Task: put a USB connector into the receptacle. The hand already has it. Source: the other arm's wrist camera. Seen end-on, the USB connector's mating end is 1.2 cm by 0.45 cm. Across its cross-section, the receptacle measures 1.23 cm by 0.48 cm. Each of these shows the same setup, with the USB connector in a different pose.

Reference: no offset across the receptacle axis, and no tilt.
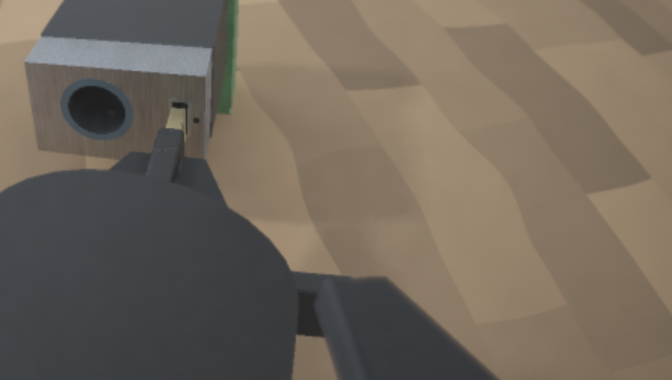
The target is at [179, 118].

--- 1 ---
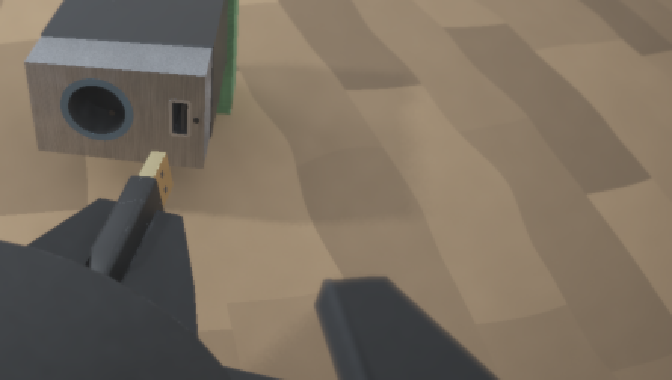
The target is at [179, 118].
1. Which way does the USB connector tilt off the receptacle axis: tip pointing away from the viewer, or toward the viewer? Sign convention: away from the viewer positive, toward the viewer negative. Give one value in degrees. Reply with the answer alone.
-2
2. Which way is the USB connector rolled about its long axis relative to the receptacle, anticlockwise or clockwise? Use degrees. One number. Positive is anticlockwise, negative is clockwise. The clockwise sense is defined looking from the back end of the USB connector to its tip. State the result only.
+10
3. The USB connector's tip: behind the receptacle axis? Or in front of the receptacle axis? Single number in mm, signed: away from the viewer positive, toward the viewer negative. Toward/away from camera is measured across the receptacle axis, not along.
-3
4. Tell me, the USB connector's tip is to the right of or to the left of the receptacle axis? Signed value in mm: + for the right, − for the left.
-1

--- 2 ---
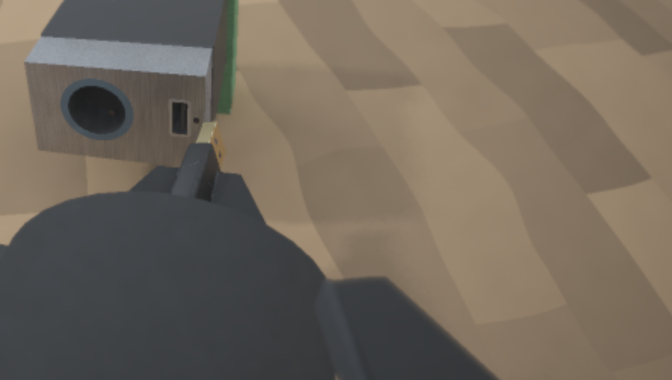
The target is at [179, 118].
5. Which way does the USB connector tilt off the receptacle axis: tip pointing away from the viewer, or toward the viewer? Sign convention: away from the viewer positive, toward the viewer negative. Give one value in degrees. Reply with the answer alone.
-1
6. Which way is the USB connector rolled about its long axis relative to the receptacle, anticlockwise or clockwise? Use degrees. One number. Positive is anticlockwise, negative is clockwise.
+16
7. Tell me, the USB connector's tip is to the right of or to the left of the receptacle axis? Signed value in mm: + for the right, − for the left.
+12

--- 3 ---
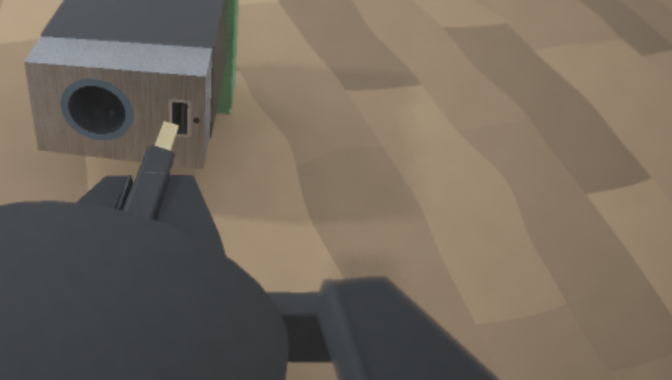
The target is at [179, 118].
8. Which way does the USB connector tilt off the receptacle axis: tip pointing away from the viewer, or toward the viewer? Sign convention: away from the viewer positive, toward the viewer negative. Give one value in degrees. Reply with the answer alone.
-3
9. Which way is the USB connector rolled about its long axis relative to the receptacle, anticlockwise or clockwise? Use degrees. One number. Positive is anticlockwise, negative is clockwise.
-12
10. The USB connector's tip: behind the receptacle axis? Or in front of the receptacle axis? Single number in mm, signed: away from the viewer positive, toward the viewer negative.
-6
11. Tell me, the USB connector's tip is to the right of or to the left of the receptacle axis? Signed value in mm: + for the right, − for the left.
-2

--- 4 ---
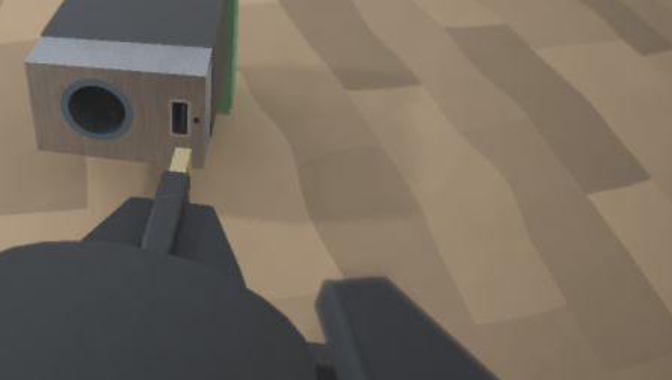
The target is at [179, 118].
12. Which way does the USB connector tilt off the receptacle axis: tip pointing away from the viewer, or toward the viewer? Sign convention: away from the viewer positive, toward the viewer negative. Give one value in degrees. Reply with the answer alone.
+2
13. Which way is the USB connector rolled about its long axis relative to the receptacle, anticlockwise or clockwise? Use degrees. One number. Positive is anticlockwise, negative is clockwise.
0
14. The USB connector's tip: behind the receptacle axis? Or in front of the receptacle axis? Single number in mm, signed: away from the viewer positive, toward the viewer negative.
-2
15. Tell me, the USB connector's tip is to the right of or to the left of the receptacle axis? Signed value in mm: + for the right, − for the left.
+4

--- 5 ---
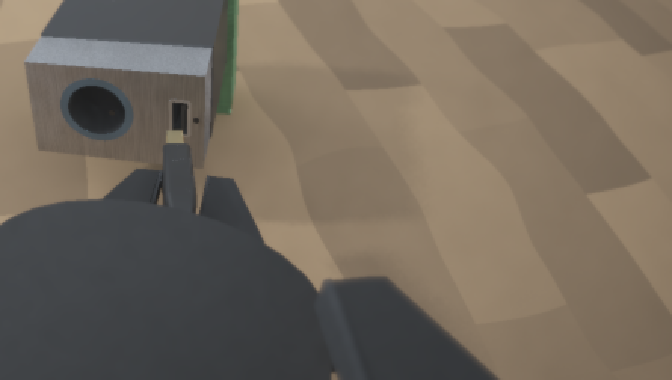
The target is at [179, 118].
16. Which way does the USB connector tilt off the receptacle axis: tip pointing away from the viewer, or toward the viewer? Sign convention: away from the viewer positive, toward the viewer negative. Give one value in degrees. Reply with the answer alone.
+16
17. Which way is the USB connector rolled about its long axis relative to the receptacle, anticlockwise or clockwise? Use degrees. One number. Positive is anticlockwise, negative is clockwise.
0
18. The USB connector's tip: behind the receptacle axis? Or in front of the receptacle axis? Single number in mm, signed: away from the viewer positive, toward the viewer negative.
-2
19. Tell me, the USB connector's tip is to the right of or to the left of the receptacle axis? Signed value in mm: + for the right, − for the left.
+1

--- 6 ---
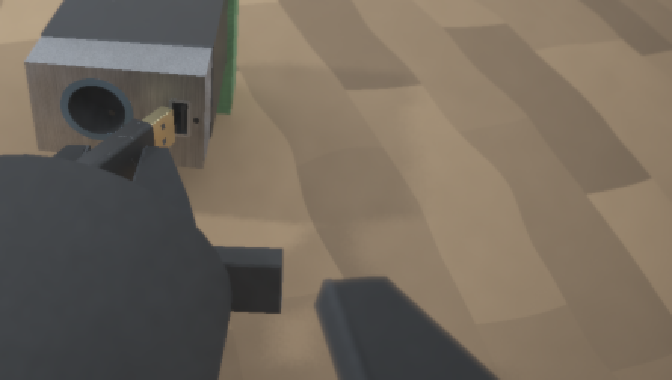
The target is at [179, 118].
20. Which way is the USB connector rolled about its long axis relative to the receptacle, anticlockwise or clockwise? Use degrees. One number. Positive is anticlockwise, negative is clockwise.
+6
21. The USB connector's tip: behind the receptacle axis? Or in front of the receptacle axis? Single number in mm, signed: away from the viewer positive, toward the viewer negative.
+1
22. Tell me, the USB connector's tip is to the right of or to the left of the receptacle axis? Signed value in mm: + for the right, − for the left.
-3
